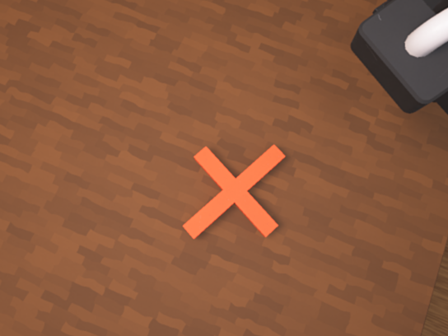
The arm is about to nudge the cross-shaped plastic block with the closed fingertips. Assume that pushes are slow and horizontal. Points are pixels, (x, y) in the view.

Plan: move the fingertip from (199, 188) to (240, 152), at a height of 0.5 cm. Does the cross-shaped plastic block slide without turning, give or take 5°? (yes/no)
no
